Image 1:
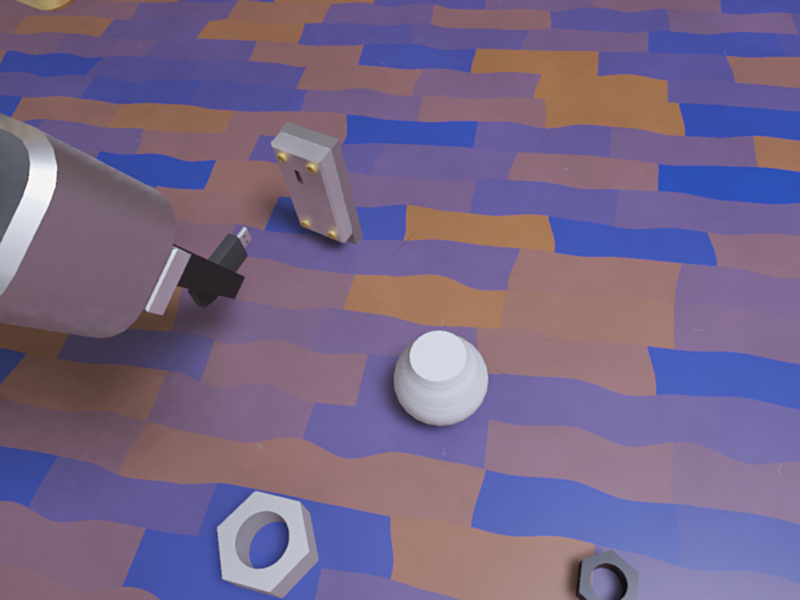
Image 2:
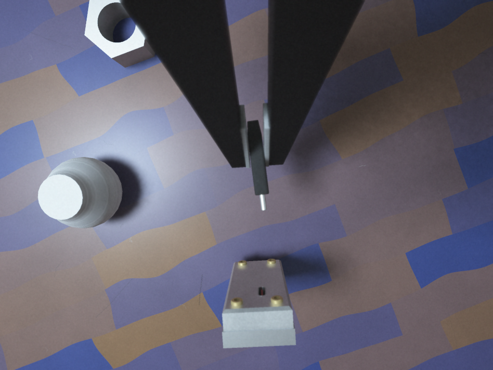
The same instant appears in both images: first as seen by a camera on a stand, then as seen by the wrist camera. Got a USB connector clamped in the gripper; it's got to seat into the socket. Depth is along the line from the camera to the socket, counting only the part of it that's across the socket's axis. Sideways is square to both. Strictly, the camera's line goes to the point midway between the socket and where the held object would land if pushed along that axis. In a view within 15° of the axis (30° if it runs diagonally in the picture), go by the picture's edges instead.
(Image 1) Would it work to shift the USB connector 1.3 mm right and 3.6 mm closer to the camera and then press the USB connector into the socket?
No. Swing the USB connector's back end 3° left and 2° farther from the camera, pivoting on its tip. Then make that move, and slide it straight in.
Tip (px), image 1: [247, 232]
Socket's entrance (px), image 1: [298, 176]
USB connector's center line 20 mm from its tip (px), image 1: [221, 267]
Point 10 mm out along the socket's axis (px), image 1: [286, 191]
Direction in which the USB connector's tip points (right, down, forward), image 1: [0.44, -0.77, 0.46]
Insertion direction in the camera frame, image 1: [0.49, -0.75, 0.43]
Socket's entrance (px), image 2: [261, 291]
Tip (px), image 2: [263, 209]
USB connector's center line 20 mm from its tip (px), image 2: [258, 163]
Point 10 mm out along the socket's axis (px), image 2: [260, 268]
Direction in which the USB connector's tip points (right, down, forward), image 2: [0.13, 0.99, 0.07]
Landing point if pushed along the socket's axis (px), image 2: [269, 288]
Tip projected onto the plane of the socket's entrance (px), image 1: [294, 178]

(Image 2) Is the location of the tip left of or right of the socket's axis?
Right
